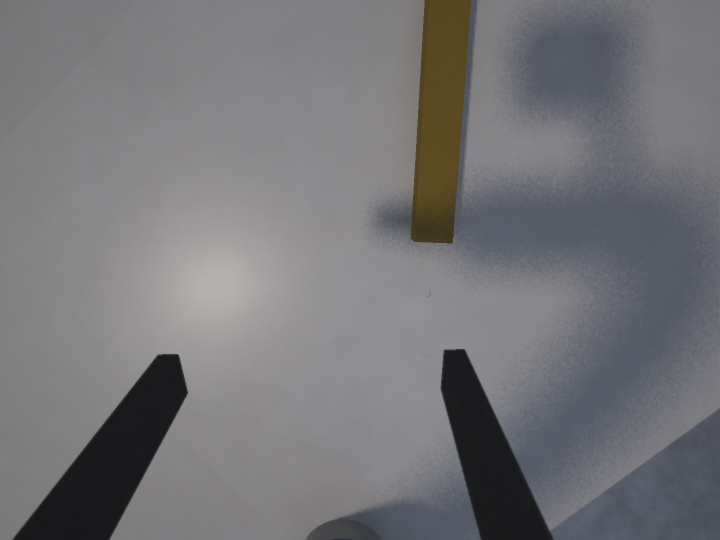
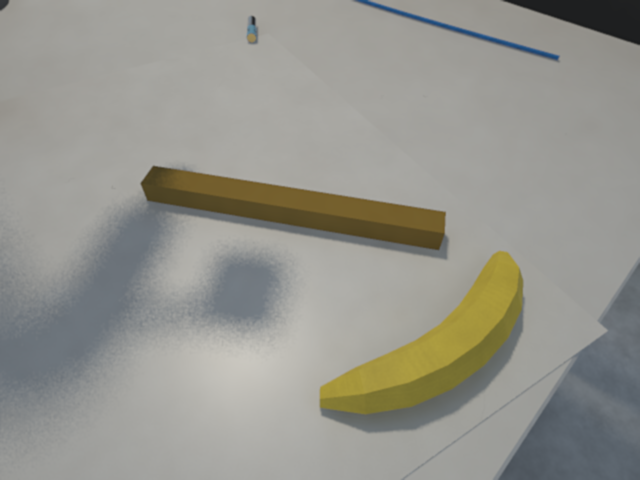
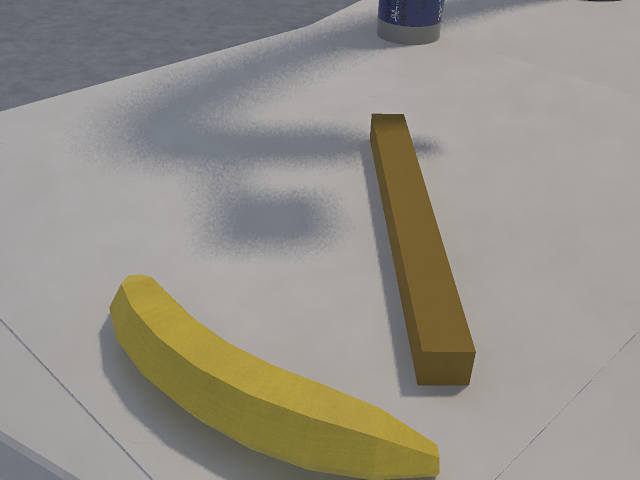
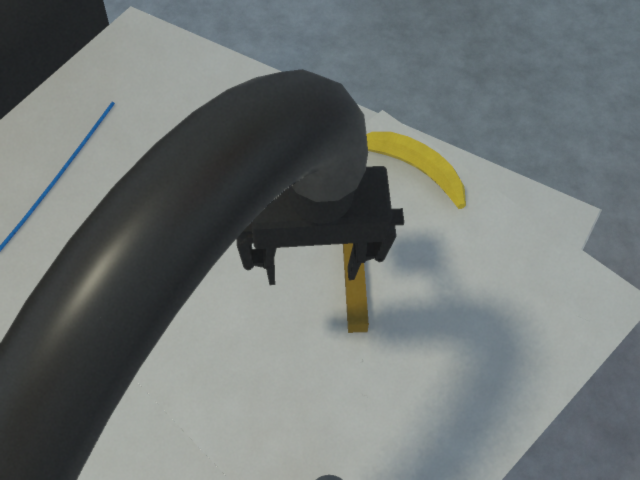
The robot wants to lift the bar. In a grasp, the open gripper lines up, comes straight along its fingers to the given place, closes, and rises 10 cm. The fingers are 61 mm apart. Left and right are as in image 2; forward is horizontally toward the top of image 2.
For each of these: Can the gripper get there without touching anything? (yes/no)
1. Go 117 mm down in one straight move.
yes
